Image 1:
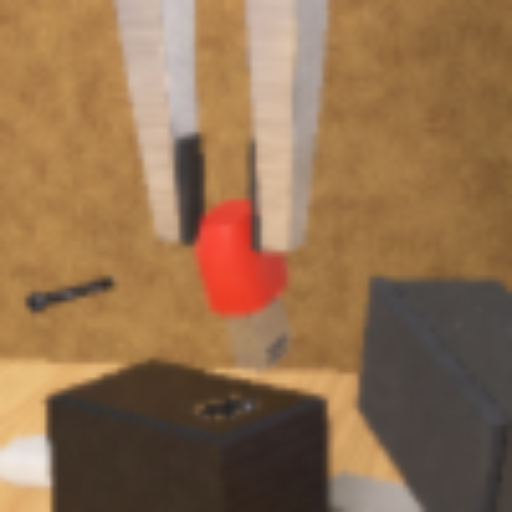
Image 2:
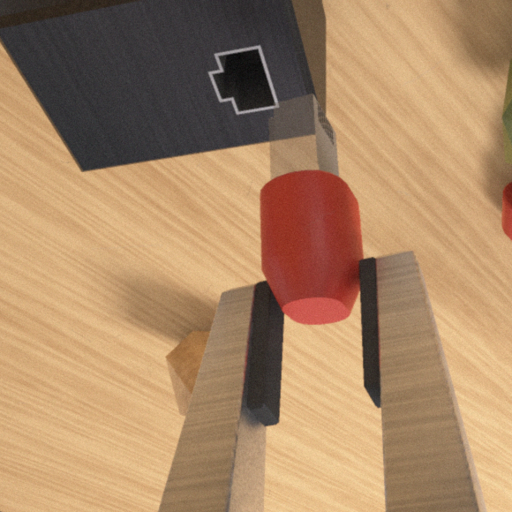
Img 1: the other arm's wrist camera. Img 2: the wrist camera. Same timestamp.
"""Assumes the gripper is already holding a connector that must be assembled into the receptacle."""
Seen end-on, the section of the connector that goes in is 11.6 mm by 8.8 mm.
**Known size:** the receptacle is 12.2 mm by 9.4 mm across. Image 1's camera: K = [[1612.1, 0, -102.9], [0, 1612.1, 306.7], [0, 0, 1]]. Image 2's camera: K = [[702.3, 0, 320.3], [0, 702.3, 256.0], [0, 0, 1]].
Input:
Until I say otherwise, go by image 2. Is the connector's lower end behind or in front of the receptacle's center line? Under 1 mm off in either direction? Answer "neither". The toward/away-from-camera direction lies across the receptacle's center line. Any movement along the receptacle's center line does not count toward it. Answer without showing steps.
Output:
in front
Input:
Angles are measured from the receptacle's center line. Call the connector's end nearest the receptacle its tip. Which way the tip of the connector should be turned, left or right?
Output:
It should be turned to the right.
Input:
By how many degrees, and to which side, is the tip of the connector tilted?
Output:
5° to the left
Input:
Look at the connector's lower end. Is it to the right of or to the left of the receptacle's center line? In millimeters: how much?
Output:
right, 10.3 mm
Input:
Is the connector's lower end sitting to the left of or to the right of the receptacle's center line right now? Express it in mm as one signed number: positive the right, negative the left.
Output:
10.3
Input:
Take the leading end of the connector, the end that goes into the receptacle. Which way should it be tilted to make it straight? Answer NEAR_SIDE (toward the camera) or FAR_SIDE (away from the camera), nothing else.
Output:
FAR_SIDE
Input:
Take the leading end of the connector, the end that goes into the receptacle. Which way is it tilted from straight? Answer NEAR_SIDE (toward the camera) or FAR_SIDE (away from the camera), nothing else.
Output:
NEAR_SIDE
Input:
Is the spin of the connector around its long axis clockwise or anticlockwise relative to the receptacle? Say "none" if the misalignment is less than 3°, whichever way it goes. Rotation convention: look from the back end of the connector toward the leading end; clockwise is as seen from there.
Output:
anticlockwise
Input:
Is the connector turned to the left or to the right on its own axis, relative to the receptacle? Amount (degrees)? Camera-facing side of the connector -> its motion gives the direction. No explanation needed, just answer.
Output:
left, 7°
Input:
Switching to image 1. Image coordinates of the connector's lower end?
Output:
(265, 357)
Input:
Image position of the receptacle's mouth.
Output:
(227, 408)
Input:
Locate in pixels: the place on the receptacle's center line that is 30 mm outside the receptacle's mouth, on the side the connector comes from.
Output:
(221, 271)
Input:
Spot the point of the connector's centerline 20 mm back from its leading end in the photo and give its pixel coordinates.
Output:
(244, 272)
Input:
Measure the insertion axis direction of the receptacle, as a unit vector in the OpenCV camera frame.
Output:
[0.09, 0.97, 0.24]
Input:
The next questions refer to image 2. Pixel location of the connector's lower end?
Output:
(305, 117)
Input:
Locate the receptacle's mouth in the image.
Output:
(247, 81)
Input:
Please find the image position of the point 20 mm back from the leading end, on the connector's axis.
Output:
(311, 226)
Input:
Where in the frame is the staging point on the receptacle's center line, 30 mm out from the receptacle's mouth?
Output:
(233, 200)
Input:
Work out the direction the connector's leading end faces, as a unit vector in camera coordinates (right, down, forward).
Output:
[-0.06, -0.91, 0.41]
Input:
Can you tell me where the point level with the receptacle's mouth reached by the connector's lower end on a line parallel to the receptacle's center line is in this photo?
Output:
(307, 70)
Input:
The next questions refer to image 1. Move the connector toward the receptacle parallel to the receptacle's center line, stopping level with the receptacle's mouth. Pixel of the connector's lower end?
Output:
(267, 418)
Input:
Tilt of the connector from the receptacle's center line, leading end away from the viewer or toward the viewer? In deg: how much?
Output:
away, 13°
